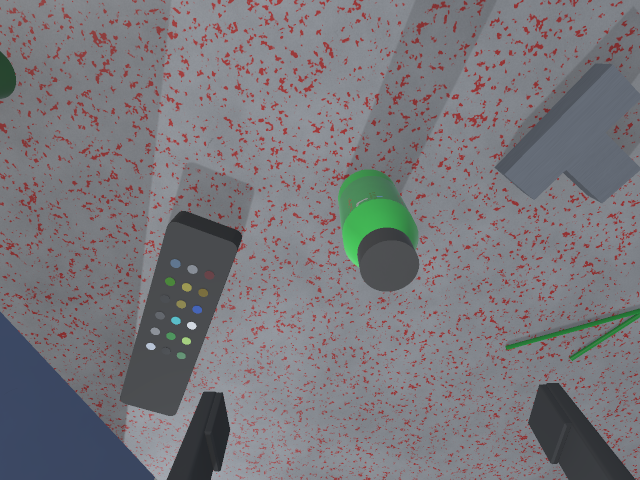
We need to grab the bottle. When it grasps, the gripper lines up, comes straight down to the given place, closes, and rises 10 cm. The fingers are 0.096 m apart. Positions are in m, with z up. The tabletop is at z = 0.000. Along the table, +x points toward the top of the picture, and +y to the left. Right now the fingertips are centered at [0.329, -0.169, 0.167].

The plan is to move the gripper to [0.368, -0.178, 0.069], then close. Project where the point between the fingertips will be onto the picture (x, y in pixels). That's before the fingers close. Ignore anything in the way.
[375, 187]

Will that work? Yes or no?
No

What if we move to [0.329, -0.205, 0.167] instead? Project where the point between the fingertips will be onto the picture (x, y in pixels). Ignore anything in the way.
[491, 406]

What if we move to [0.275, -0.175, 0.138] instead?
[376, 440]
